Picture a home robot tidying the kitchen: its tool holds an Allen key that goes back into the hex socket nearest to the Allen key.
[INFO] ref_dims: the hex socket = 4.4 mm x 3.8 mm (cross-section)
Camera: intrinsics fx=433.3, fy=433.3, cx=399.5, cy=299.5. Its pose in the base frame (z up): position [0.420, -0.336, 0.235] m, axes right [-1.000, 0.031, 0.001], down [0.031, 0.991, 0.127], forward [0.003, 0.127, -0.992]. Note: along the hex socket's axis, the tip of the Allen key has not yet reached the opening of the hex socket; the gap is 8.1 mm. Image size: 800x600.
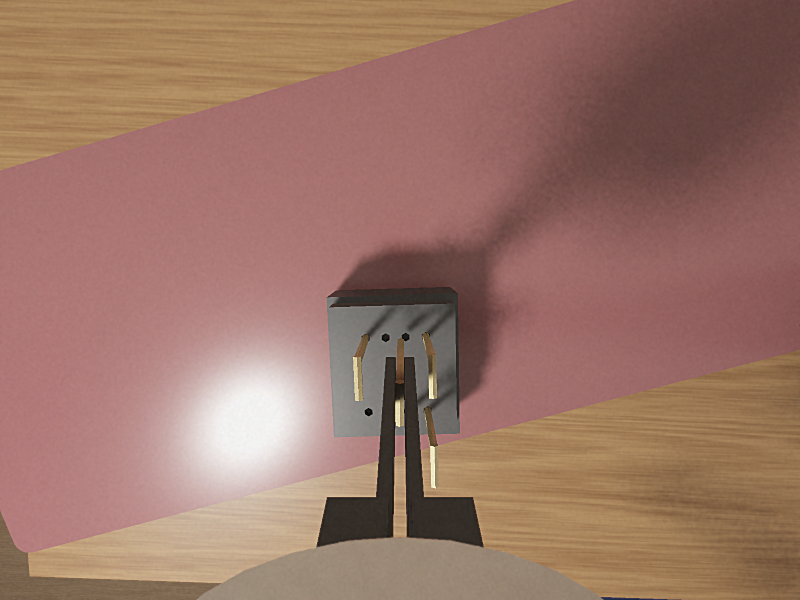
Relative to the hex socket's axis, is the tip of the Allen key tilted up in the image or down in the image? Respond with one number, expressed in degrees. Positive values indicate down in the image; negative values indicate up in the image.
-8.6
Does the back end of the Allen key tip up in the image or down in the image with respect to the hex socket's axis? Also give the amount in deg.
down, 8.6°
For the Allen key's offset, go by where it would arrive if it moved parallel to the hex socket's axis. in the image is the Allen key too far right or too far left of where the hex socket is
too far left
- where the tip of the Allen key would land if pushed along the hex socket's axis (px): (400, 337)
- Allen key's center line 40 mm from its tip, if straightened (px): (401, 364)
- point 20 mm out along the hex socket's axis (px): (406, 346)
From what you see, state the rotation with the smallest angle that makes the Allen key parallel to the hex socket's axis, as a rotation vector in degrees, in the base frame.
[9, -1, 0]
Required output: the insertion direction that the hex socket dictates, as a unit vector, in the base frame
[0.00, 0.00, -1.00]
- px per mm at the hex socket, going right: 2.0
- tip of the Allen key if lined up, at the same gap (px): (406, 340)
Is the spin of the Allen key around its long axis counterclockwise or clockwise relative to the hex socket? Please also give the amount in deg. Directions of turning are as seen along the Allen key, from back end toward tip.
Can't tell exactly from this view: somewhere between 6.0° clockwise and 27.0° counterclockwise. I'd look again from closer, or from another side.
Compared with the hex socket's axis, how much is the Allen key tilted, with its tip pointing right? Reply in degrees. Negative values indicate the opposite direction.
0.6
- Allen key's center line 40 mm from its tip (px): (400, 379)
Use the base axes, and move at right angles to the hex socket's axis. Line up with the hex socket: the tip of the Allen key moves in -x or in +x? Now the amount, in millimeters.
-x, 2.5 mm
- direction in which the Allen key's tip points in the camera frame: [0.01, -0.27, 0.96]
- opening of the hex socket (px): (405, 337)
